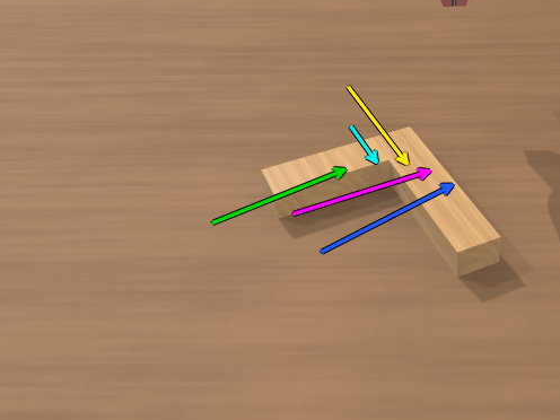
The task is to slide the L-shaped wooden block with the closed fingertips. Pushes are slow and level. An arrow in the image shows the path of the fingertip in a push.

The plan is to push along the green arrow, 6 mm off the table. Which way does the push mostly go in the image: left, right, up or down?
right

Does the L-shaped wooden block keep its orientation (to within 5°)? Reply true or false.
false
